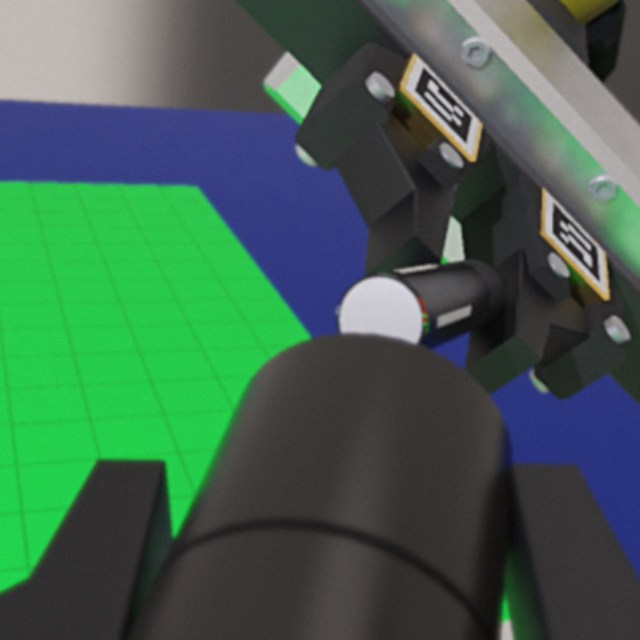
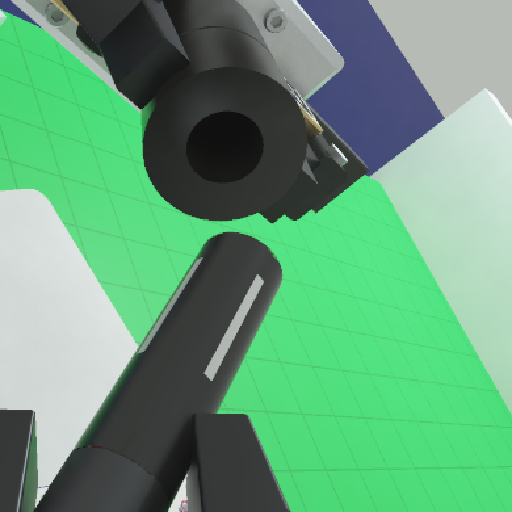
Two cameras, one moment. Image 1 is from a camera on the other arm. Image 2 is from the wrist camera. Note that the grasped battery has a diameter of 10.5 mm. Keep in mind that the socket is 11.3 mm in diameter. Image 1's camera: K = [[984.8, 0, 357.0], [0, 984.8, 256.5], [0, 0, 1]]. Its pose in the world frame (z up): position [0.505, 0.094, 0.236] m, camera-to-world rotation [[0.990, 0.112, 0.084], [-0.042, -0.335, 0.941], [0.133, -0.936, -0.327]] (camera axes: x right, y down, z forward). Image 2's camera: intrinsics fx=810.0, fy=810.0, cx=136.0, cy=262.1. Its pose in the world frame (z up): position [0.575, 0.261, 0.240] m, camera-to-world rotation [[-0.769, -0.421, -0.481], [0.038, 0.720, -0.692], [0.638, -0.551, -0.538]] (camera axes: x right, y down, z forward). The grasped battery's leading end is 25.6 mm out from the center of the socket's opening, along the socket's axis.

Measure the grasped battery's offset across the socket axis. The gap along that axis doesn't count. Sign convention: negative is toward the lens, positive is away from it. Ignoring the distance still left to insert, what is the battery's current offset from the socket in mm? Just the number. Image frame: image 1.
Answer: 4.0
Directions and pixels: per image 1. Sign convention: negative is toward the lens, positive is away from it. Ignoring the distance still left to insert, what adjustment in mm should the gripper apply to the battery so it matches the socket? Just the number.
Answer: -4.0
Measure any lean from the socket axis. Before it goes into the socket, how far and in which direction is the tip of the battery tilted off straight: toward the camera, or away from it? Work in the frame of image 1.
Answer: 23.3° toward the camera
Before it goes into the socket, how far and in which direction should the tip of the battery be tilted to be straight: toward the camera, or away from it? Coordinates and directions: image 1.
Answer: 23.3° away from the camera
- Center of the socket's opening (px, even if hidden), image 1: [370, 450]
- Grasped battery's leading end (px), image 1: [380, 320]
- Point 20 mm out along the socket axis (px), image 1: [402, 324]
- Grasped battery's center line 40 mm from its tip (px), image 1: [464, 295]
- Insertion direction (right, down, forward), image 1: [-0.18, 0.48, -0.86]
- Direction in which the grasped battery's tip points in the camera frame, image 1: [-0.33, 0.03, -0.94]
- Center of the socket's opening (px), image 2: [224, 148]
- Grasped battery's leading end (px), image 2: [241, 265]
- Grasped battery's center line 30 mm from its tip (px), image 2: [136, 451]
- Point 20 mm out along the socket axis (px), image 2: [241, 210]
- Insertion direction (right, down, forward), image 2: [-0.01, -0.51, 0.86]
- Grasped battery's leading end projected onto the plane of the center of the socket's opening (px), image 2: [221, 177]
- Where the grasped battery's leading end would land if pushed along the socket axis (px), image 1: [334, 476]
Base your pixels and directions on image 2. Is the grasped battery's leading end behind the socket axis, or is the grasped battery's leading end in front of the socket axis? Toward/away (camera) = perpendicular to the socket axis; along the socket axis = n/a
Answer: Behind
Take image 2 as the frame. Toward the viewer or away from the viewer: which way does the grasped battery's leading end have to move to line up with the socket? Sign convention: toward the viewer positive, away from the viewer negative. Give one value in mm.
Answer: 4.4
